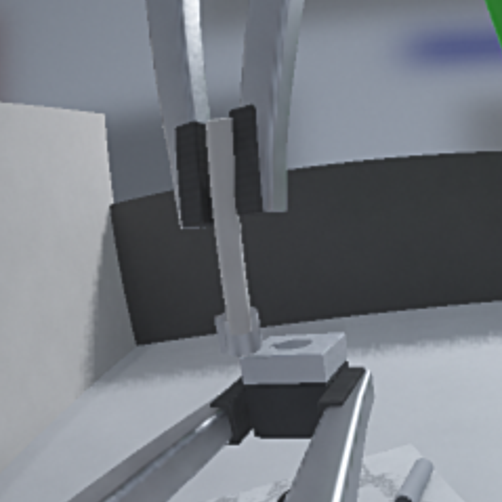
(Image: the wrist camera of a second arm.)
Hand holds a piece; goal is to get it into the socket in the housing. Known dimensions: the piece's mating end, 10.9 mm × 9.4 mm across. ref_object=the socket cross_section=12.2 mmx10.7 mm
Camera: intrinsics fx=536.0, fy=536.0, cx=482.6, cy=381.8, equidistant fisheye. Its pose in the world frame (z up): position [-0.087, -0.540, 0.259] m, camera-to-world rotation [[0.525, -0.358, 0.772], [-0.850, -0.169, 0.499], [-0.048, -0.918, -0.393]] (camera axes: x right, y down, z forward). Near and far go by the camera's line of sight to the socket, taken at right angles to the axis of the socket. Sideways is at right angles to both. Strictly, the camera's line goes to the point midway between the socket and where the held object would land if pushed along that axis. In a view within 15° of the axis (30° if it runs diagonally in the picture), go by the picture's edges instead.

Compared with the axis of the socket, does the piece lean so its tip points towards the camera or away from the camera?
away
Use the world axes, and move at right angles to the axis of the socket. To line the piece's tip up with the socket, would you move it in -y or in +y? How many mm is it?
1 mm -y
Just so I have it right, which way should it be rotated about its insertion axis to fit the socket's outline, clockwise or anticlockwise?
Clockwise
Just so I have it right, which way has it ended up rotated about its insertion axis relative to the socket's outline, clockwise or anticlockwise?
Anticlockwise
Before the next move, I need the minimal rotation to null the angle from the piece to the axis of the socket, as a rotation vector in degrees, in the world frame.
[-10, 7, 0]
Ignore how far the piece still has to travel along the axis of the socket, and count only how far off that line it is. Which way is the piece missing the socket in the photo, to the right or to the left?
It's missing it to the left.
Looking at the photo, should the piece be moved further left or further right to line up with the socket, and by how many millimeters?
Further right, 13 mm
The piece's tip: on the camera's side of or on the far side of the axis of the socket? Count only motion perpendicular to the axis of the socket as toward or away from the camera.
camera's side
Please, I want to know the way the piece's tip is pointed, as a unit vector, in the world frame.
[0.07, 0.16, -0.98]
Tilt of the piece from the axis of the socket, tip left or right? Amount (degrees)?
0°
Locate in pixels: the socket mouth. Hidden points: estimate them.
(293, 344)
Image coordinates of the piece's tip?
(244, 348)
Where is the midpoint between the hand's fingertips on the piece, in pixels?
(232, 219)
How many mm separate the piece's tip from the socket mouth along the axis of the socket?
3 mm
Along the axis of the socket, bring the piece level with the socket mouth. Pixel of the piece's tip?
(246, 359)
